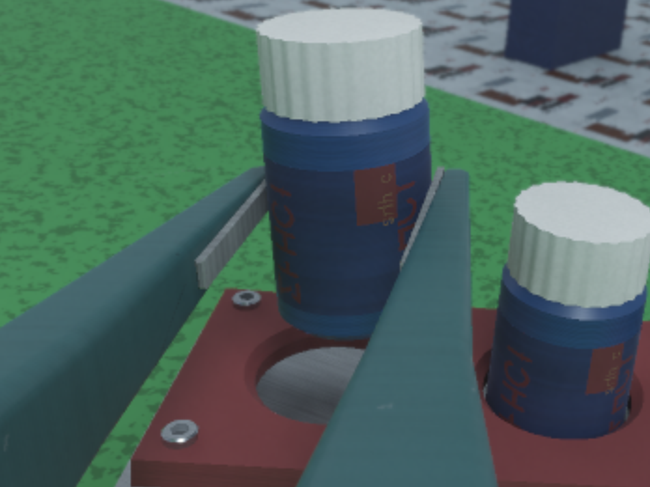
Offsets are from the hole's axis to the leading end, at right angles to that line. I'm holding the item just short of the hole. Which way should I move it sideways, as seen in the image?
Left.
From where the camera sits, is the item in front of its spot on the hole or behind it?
in front
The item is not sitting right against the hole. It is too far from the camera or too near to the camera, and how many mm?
Too near to the camera, by 4 mm.
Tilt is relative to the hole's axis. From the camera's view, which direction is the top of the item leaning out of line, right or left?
Left
